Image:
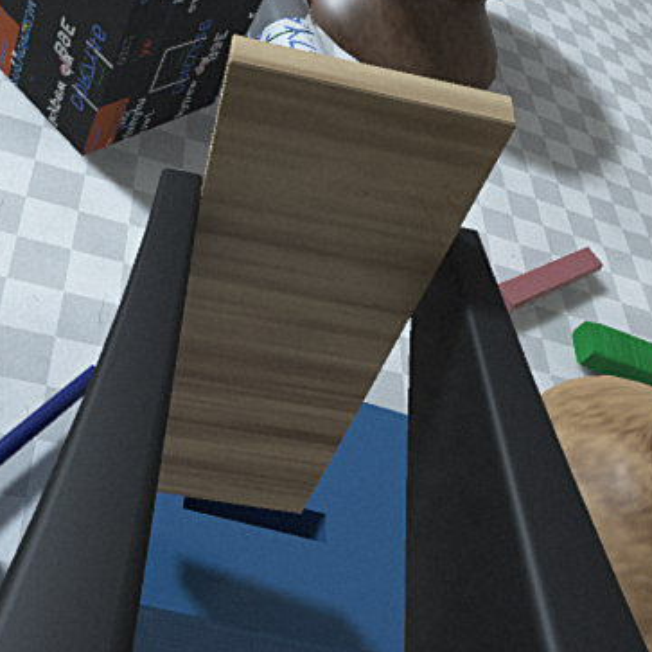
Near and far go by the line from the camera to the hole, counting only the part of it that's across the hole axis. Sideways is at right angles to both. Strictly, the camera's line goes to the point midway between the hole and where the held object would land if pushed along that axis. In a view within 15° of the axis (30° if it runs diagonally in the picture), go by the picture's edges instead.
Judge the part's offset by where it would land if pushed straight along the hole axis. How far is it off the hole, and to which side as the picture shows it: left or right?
6.5 mm to the left
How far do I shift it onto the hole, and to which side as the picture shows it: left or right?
6.5 mm to the right
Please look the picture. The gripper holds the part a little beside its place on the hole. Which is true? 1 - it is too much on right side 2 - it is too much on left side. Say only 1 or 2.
2
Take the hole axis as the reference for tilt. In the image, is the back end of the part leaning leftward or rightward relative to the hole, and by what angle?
Leftward, 9.3°
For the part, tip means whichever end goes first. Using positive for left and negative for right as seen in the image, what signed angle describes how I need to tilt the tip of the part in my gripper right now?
9.3°
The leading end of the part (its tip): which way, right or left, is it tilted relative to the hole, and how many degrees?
Right, 9.3°
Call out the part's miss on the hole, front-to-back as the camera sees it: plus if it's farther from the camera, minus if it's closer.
-10.5 mm
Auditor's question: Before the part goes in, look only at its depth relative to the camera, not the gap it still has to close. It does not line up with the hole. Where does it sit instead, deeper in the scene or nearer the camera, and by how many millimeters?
Nearer the camera, 10.5 mm
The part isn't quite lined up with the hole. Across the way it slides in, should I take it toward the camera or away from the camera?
away
